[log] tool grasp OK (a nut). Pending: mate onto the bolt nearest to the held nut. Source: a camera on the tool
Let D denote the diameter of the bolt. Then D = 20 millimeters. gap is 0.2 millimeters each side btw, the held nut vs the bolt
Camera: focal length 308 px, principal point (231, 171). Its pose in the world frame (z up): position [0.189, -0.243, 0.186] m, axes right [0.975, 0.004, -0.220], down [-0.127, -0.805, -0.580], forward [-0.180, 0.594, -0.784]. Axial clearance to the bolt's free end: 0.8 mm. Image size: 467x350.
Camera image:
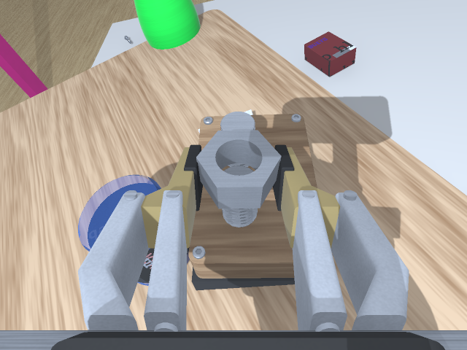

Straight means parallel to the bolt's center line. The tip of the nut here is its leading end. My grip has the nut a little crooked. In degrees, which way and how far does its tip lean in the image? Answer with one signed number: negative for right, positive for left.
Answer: 2°
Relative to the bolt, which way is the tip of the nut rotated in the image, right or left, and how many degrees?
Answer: Left, 2 degrees
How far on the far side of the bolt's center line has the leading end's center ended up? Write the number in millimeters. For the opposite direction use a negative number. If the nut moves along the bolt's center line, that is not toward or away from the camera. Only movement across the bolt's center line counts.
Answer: 0.0
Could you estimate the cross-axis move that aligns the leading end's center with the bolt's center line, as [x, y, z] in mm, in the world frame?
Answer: [0.0, 0.0, 0.0]
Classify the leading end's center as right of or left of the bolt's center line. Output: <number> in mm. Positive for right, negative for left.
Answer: 0.0
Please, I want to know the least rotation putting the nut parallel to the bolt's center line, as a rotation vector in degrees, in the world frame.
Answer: [1, -2, 0]
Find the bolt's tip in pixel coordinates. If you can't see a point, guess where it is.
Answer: (238, 180)
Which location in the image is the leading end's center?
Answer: (238, 179)
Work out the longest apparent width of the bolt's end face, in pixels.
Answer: 38 px
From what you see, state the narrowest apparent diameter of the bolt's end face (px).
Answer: 31 px
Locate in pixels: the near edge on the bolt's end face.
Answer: (239, 196)
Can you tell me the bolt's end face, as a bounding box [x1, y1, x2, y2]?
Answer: [219, 165, 257, 196]
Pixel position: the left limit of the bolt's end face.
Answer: (219, 181)
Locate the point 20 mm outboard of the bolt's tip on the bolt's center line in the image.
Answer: (237, 154)
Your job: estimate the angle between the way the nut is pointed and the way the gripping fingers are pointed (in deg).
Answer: 67°
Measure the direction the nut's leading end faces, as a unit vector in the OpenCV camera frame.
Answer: [0.01, 0.61, 0.80]
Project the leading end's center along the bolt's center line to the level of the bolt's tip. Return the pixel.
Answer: (238, 180)
